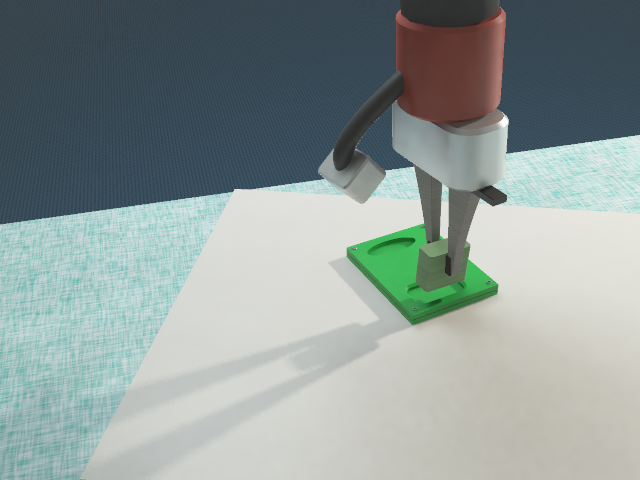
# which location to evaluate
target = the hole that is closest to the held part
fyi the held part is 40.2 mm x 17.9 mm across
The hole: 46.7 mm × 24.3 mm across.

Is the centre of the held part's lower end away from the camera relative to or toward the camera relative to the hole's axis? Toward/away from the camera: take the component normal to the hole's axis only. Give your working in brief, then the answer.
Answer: Lower end at (440, 280), hole at (435, 287)
Gap along the axis ≈ 13.9 mm
Pushed straight in, it lands at (439, 293)
Its miss has a component of 6.3 px toward the camera
Scale that way ≈ 0.72 px/mm
Offset = 6.3 / 0.72 = 8.8 mm
Answer: toward
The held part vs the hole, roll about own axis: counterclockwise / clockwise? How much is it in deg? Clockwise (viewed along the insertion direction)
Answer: 2° counterclockwise
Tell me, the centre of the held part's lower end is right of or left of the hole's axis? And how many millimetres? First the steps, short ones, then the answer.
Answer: Lower end at (440, 280), hole at (435, 287)
Gap along the axis ≈ 13.9 mm
Pushed straight in, it lands at (439, 293)
Its miss has a component of 4.2 px right
Scale that way ≈ 1.21 px/mm
Offset = 4.2 / 1.21 = 3.5 mm
Answer: 3.5 mm right
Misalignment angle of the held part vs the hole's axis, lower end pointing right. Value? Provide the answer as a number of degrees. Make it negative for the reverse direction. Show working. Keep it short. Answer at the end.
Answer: Lower end at (440, 280)
30 mm back along its center line: (444, 250)
If it were straight, that would be at (442, 250)
The difference has a component of 2.5 px right
At about 1.27 px/mm, that's 2.5 / 1.27 = 2.0 mm
Its tail end leans asin(2.0 / 30) = 4° that way, so its lower end points left
Answer: -4
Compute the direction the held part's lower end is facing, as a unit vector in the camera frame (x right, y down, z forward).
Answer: [-0.03, 0.84, 0.55]
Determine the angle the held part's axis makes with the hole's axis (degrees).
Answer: 4
